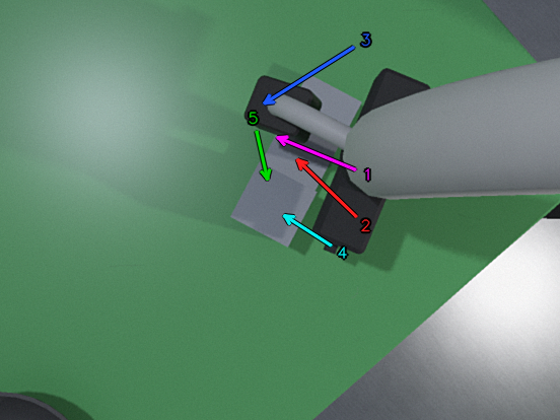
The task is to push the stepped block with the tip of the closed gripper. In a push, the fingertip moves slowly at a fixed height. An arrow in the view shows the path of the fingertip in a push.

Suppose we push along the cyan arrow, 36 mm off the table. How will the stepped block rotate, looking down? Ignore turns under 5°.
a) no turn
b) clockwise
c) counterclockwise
b
